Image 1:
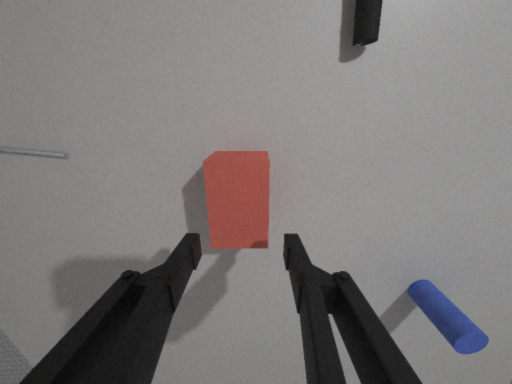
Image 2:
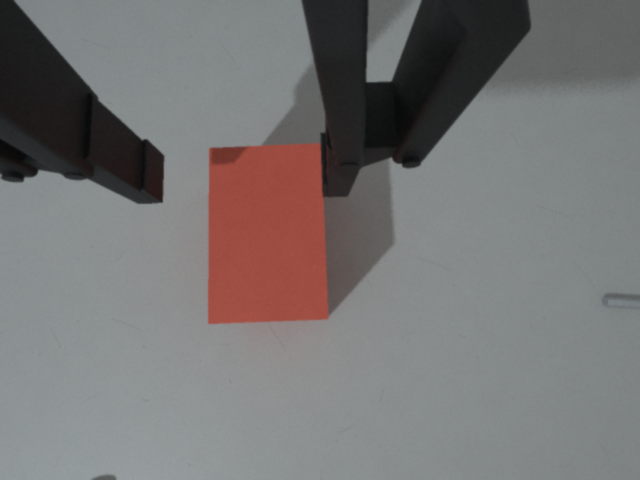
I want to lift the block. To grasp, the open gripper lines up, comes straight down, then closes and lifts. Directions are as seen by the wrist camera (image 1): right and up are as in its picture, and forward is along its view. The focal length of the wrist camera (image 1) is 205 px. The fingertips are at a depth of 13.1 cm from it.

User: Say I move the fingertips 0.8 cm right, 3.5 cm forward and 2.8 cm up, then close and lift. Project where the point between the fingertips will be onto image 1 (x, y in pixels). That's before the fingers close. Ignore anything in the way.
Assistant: [254, 198]

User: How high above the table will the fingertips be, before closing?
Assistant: 2.6 cm

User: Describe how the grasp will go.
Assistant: A finger hits the block on the way in.
